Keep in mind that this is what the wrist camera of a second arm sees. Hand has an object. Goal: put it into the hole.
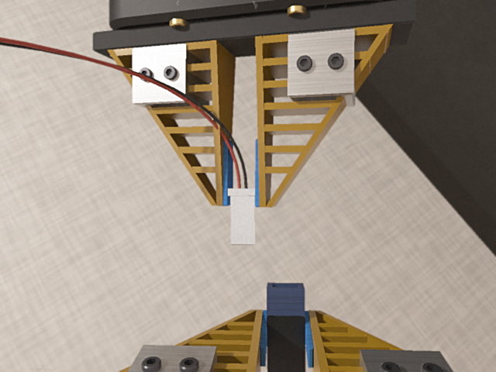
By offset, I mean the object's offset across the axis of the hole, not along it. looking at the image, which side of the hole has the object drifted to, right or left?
left
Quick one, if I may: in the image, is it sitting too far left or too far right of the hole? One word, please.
left
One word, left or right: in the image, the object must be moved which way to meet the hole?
right
